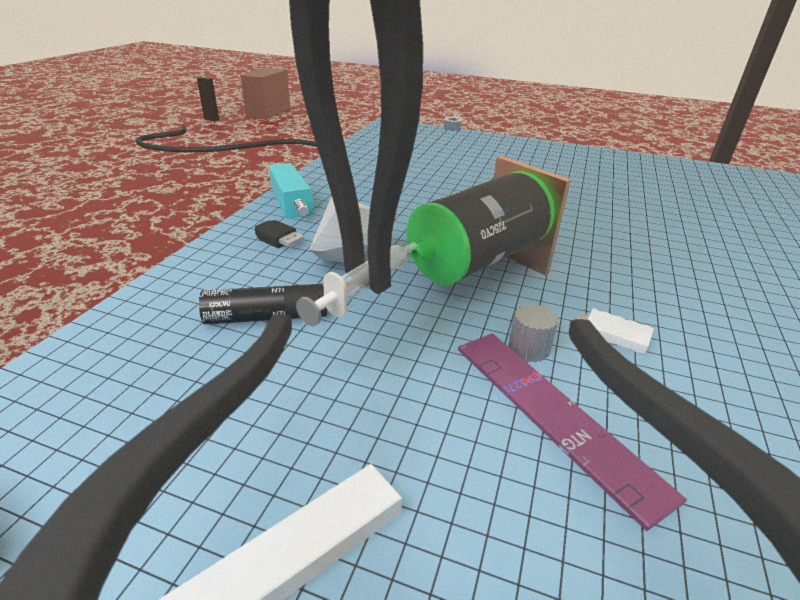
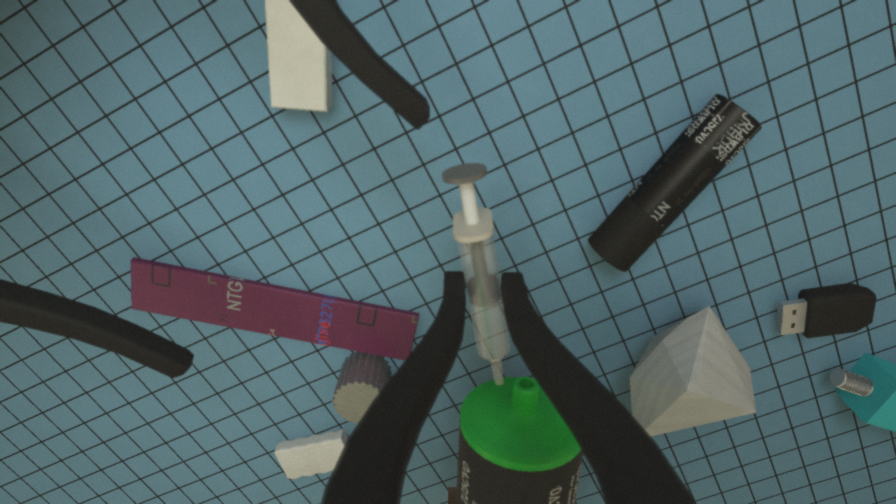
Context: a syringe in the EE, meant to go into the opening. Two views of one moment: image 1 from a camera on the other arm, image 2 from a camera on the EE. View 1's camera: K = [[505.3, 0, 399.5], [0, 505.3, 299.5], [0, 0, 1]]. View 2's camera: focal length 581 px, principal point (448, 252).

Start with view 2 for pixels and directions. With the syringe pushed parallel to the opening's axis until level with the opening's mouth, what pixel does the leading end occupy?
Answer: (497, 410)
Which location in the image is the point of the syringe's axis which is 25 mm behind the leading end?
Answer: (488, 317)
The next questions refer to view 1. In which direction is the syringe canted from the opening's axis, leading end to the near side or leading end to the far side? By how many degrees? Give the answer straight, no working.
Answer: 9.1° to the far side
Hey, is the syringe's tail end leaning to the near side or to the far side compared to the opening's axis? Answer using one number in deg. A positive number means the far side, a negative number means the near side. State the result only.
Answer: -9.1
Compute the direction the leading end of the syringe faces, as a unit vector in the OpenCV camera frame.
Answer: [0.60, -0.44, 0.67]
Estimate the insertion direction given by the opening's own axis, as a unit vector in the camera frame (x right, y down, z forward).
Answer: [0.74, -0.36, 0.56]
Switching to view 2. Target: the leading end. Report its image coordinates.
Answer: (499, 382)
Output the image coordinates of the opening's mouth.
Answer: (526, 383)
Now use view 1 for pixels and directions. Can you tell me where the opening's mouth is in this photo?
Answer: (414, 254)
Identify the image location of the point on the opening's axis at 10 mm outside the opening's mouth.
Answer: (400, 260)
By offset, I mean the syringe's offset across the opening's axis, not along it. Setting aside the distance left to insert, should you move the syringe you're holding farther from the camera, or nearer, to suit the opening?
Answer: Farther
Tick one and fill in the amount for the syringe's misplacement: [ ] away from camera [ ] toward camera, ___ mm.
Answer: Toward camera, 17.6 mm
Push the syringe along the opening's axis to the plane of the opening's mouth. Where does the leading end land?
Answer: (431, 238)
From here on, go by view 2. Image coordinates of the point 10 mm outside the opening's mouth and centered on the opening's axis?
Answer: (528, 360)
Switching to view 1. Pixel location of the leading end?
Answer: (414, 245)
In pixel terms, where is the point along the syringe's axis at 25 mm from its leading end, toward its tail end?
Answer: (382, 265)
